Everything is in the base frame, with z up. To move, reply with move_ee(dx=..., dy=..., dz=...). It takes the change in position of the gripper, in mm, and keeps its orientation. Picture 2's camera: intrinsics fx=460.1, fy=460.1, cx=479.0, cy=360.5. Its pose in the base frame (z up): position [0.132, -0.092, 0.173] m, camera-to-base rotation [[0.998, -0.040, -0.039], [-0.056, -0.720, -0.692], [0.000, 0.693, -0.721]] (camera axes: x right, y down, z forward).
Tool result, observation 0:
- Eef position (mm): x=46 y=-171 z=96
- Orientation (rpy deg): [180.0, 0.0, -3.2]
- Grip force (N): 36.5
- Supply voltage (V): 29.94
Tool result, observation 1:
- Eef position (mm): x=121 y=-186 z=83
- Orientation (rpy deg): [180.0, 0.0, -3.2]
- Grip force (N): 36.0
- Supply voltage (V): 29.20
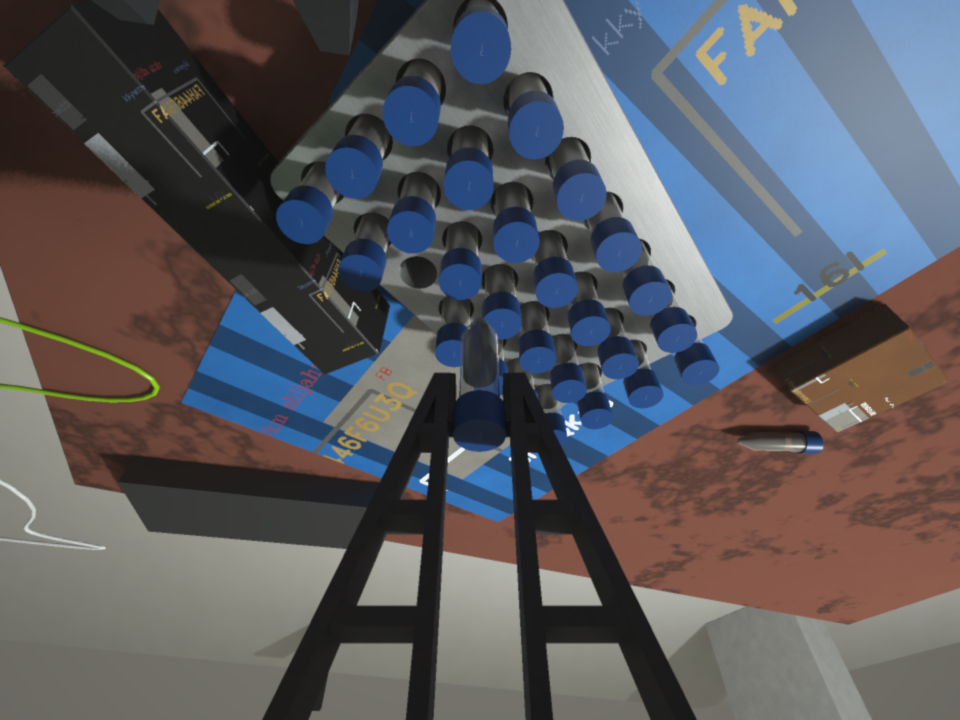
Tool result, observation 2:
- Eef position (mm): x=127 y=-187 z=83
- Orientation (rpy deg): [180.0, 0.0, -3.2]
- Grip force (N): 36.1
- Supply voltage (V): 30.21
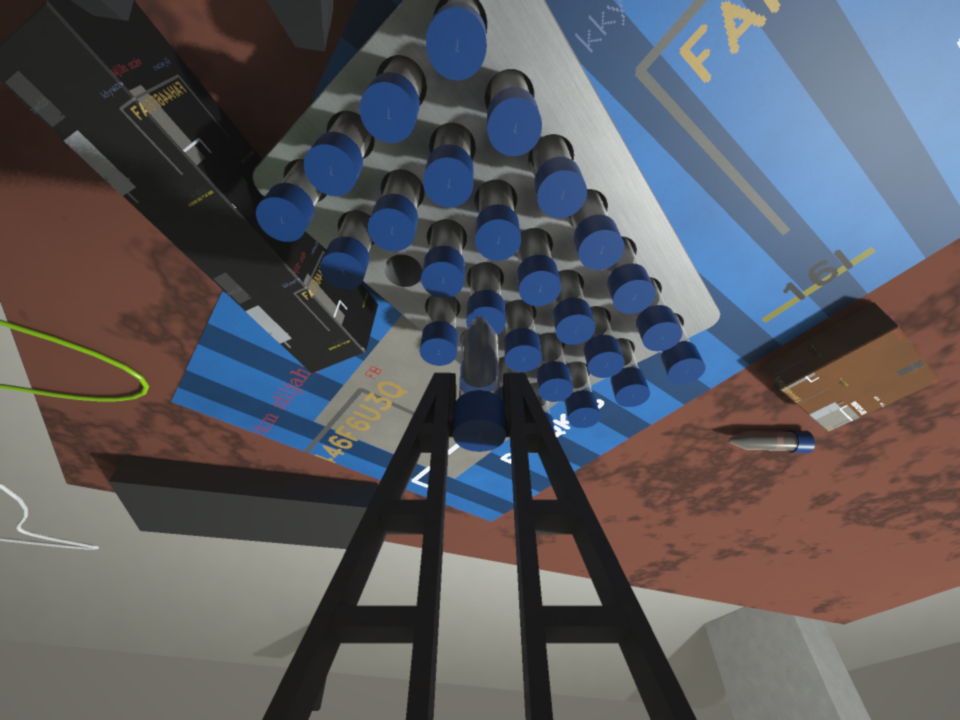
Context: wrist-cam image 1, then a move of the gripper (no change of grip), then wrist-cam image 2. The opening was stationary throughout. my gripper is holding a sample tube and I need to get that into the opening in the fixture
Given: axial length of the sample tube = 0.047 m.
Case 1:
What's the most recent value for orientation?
[180.0, 0.0, -3.2]
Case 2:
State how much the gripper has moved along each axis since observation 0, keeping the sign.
x=81 y=-16 z=-13
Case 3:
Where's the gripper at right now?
x=127 y=-187 z=83
